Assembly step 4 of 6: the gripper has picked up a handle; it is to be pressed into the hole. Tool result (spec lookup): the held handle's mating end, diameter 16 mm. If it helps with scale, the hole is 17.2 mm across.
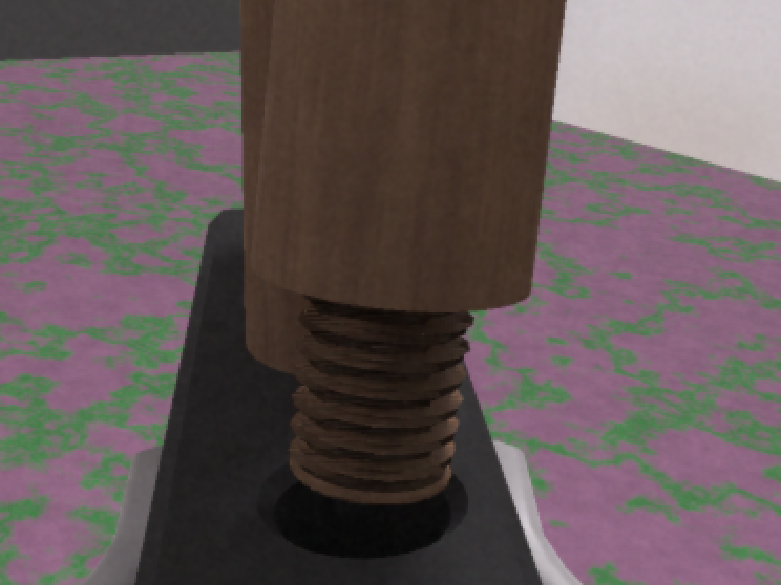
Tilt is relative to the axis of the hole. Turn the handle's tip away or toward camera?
away
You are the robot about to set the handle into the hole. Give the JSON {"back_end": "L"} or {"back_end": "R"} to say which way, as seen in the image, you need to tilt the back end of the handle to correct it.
{"back_end": "L"}
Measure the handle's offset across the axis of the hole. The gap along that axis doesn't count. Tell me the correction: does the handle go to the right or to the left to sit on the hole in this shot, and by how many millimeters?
To the left, 1 millimeter
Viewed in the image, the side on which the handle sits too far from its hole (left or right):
Right
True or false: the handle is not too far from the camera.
False
